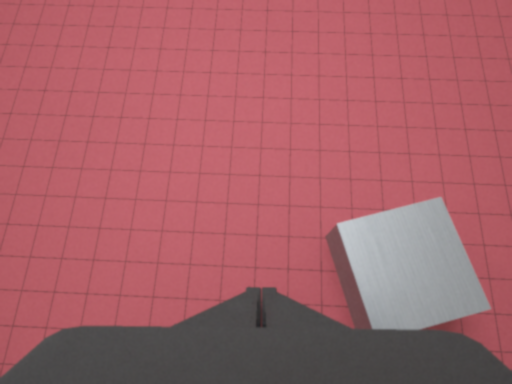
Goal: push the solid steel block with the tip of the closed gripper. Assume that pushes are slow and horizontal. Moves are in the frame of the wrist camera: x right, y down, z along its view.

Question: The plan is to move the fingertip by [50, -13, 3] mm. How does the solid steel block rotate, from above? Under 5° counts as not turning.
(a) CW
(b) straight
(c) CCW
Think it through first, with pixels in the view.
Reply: The push goes from [261, 305] to [383, 271].
In the view, it goes mostly right.
The center of mass is at [397, 268].
The push's line passes through the center of mass.
Pushing right, through the center of mass, slides it with almost no turn.
Answer: b
